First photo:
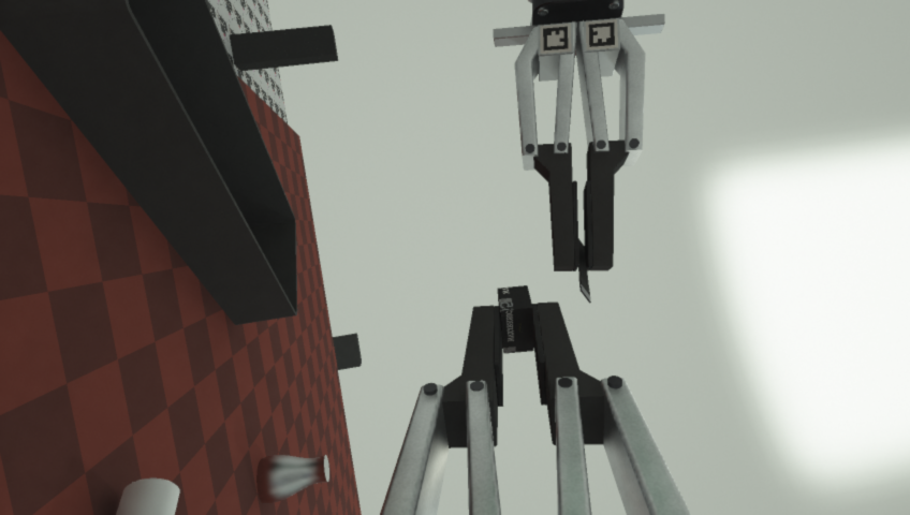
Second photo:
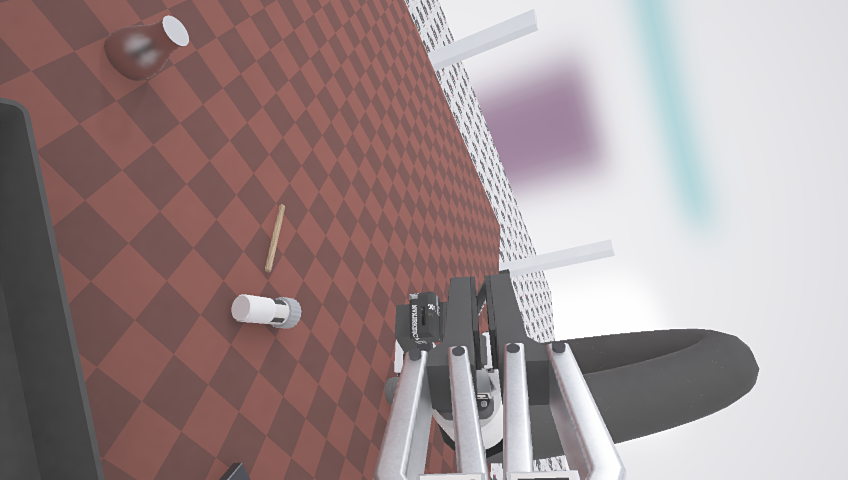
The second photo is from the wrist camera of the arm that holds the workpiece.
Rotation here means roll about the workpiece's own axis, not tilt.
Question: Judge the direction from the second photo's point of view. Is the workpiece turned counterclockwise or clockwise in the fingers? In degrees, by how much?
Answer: clockwise, 31°
